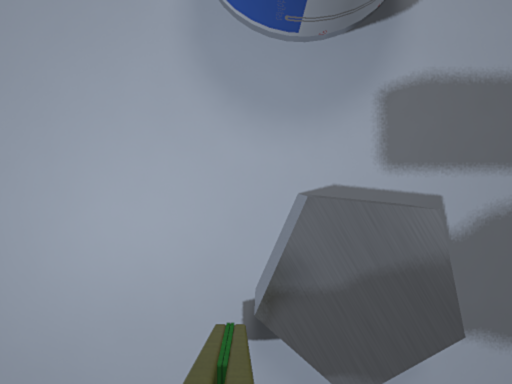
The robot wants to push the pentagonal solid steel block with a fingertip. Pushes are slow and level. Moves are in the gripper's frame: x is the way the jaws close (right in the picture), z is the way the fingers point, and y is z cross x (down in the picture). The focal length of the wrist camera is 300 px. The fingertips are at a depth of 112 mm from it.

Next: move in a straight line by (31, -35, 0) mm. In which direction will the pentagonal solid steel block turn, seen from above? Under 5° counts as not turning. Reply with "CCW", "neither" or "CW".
CW

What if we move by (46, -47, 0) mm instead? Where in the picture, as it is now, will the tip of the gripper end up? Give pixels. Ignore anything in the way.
(356, 218)
